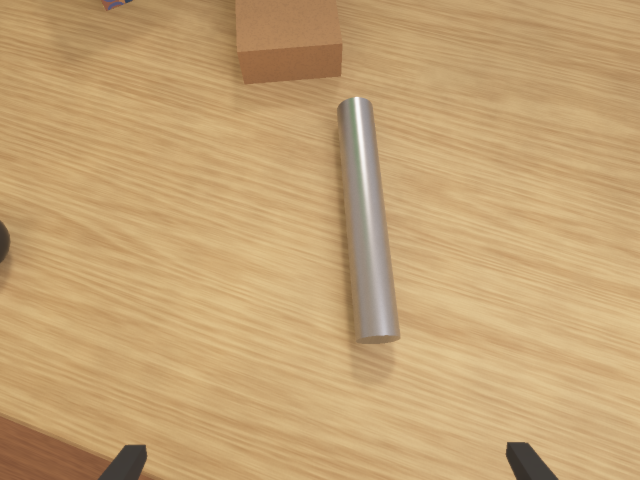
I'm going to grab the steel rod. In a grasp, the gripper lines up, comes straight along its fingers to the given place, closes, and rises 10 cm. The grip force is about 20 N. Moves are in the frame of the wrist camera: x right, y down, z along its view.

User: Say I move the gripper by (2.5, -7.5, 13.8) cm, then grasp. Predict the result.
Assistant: It's held firmly, and lifts cleanly.
